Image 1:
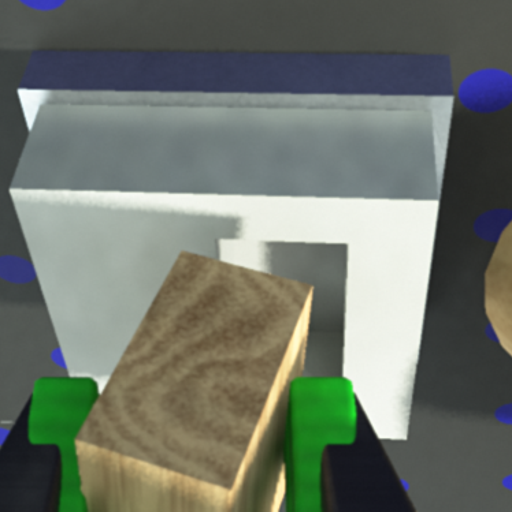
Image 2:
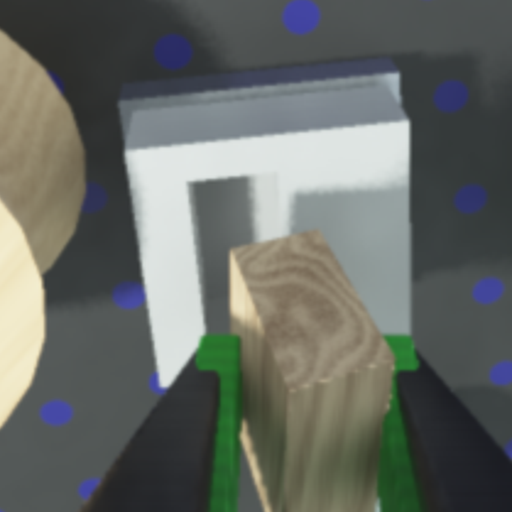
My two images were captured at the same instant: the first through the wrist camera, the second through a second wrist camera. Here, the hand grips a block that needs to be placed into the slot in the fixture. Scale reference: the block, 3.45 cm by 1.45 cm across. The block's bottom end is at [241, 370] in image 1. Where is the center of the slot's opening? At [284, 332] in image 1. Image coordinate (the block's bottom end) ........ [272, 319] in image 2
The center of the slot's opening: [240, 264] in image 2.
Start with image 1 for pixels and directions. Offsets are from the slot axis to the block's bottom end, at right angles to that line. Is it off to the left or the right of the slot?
left
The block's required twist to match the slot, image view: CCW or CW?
CCW
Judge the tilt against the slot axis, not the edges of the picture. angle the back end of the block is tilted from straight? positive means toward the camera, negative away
+5°
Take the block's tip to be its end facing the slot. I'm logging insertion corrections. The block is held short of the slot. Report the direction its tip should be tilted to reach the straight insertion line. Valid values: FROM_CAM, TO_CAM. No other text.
TO_CAM
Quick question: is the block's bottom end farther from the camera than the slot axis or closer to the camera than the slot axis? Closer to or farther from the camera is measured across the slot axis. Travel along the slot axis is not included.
Closer
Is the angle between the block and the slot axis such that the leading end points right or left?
Right
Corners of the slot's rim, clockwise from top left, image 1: [214, 239], [348, 243], [342, 410], [233, 404]
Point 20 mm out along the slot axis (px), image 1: [274, 480]
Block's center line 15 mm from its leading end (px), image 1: [194, 477]
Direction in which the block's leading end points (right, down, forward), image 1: [0.33, -0.60, 0.72]
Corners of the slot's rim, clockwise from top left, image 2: [186, 181], [277, 171], [289, 339], [207, 349]
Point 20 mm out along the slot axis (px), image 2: [247, 352]
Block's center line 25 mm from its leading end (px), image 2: [333, 461]
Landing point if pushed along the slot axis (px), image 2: [267, 283]
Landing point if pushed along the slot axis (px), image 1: [247, 309]
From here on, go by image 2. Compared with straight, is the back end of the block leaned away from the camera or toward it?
Away from the camera
